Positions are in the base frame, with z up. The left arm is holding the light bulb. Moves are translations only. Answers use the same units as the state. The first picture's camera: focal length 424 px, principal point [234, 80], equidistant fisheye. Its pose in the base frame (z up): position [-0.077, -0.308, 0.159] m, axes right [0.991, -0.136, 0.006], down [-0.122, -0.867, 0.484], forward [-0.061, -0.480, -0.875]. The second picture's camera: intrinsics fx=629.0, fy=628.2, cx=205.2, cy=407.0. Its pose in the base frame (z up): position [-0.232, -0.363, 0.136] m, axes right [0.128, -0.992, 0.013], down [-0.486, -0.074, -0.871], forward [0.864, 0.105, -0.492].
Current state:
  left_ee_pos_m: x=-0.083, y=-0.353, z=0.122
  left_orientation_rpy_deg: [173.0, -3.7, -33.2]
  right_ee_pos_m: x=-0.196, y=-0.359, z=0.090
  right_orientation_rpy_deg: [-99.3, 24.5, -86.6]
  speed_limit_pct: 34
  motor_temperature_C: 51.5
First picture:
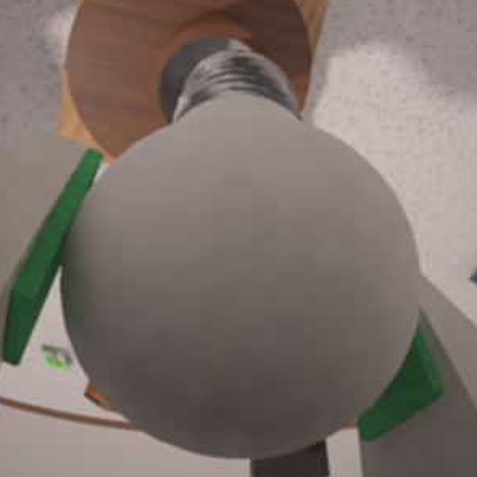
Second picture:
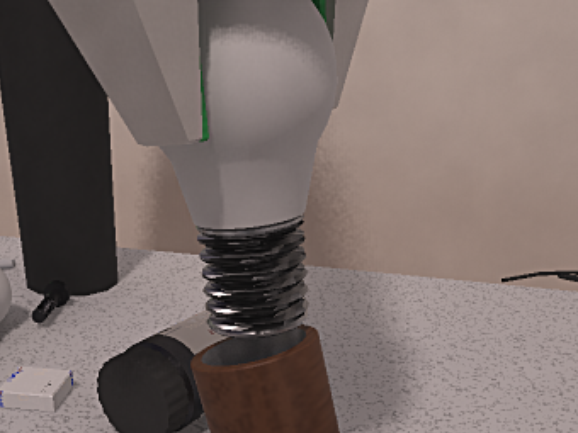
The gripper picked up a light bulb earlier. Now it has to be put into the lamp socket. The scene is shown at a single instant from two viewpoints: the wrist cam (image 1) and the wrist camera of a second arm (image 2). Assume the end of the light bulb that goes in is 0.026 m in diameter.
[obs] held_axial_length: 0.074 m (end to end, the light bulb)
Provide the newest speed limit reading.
34%
